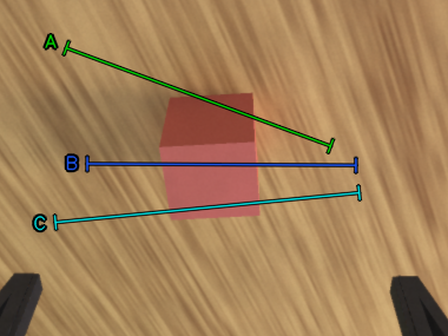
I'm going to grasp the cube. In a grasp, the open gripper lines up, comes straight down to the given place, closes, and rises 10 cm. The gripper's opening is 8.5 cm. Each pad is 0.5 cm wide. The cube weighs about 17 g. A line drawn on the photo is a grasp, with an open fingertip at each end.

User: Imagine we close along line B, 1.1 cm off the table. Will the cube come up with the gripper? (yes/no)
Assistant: yes
